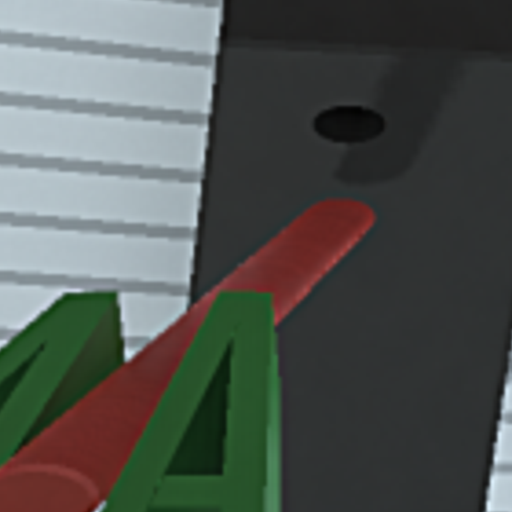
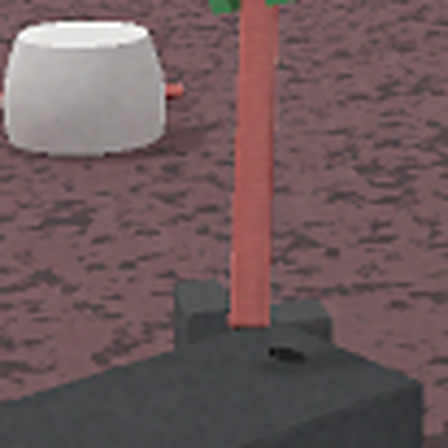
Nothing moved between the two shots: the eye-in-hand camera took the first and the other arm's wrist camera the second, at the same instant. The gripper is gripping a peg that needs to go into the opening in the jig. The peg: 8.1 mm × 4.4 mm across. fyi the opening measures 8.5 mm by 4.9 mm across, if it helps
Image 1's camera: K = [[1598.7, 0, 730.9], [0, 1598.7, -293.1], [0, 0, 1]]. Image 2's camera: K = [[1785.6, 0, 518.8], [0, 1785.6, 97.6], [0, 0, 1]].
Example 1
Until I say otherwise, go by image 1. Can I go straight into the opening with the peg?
No. Swing the peg's rear end 14 degrees right and 19 degrees farther from the camera, pivoting on its leading end. Twist it 8 degrees clockwise, as seen from its rear end. Shift the peg 1.4 mm right and 7.8 mm closer to the camera. Then slide it straight in.
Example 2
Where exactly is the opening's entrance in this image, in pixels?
(349, 124)
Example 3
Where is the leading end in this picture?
(340, 217)
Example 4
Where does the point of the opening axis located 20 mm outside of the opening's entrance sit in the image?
(352, 213)
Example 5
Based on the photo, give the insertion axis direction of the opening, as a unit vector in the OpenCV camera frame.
[-0.25, -0.23, 0.94]
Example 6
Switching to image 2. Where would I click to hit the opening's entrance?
(287, 355)
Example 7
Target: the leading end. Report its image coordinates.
(248, 327)
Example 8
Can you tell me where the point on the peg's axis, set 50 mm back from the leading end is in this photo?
(258, 32)
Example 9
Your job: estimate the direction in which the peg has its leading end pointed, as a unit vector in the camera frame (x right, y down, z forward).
[-0.01, 0.99, -0.16]
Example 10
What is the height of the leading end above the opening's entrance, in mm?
7.1 mm
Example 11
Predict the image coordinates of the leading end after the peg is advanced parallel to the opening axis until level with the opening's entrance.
(249, 367)
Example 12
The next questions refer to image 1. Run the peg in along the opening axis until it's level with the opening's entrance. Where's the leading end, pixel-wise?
(339, 186)
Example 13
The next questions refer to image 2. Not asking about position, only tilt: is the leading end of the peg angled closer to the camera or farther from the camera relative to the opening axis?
closer
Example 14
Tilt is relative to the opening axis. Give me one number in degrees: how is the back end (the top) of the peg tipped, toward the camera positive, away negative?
-23°
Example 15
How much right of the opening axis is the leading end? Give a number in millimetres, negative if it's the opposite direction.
-6.4
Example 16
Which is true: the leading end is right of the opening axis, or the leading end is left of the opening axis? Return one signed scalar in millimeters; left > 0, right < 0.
6.4
